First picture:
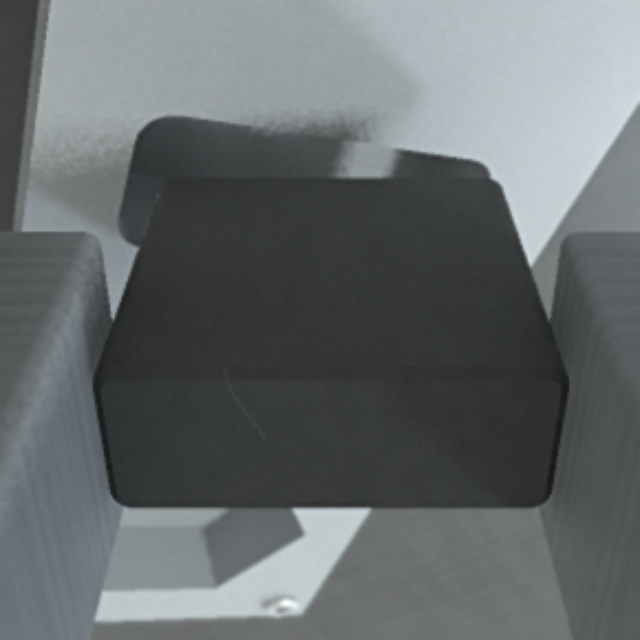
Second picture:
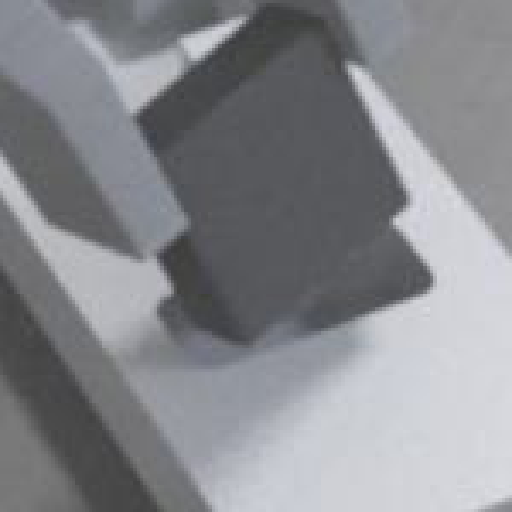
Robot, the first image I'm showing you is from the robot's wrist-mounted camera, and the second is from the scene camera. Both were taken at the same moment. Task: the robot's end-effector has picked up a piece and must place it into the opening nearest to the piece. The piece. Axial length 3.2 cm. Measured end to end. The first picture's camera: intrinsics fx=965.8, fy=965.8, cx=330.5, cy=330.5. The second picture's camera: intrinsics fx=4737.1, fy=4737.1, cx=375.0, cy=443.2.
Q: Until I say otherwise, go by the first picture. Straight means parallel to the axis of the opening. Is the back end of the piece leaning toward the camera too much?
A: Yes
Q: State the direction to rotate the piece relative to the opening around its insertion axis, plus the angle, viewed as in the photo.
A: clockwise, 17°
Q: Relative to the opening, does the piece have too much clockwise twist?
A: No.
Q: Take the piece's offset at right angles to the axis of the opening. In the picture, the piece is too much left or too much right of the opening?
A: Too much right
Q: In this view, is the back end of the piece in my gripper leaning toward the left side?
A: Yes
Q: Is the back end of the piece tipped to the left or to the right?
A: left
